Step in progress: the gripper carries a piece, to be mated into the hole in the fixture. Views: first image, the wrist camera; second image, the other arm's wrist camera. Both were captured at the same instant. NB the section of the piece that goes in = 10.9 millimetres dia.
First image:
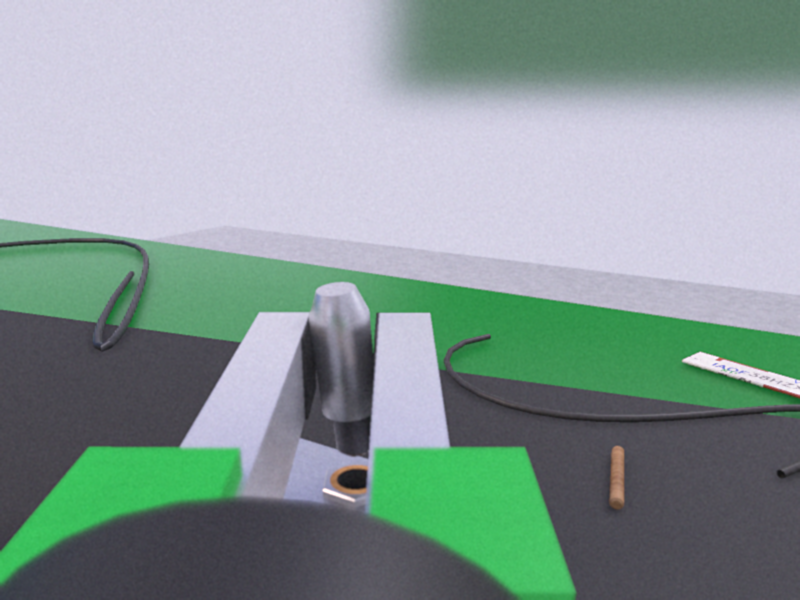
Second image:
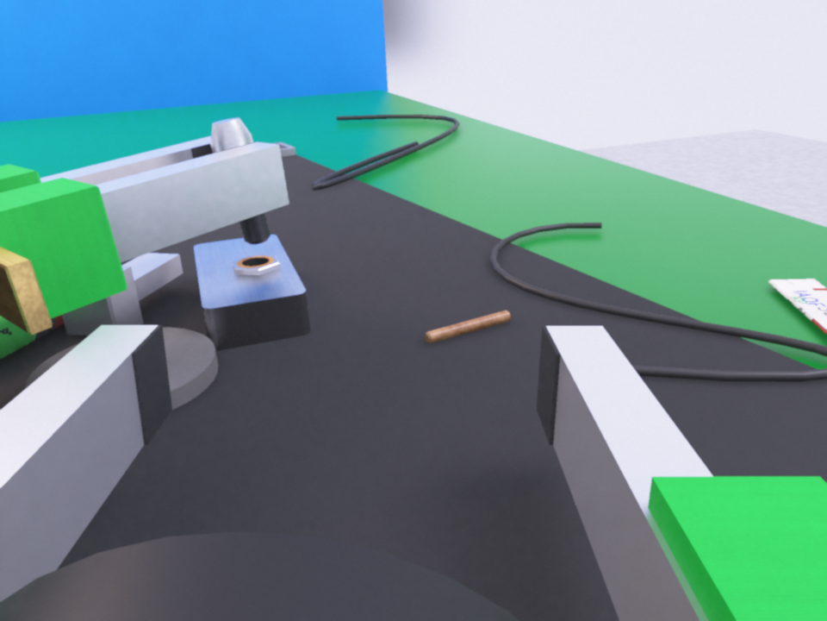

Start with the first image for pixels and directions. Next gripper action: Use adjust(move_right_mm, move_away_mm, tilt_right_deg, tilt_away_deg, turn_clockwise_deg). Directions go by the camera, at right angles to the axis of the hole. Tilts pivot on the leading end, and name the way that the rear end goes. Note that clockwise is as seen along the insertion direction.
adjust(0.0, -2.9, 6, 4, 0)
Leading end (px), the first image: x=356, y=449
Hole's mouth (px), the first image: x=356, y=479
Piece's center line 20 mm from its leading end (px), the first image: x=348, y=387
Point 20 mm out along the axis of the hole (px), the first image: x=355, y=415
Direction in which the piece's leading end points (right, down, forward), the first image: [0.08, 0.93, 0.35]
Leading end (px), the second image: x=258, y=241
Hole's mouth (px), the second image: x=255, y=261
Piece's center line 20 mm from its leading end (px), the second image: x=245, y=193
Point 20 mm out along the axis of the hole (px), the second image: x=248, y=214
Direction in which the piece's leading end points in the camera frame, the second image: [0.17, 0.91, 0.38]
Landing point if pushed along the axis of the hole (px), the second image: x=261, y=259
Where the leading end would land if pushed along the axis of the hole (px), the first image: x=356, y=473
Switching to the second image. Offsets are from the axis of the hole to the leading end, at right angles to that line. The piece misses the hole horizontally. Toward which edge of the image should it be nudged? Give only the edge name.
left
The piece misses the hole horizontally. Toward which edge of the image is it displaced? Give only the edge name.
right
